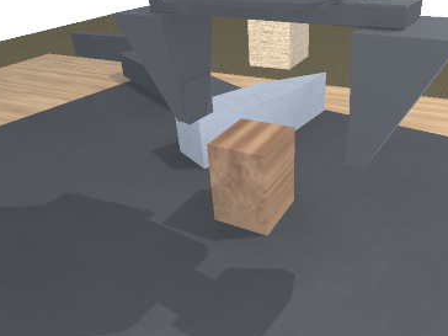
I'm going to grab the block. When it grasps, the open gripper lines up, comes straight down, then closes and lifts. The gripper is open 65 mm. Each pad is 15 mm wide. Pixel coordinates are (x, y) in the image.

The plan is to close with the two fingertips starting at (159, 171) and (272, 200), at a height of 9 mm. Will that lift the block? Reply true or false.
false
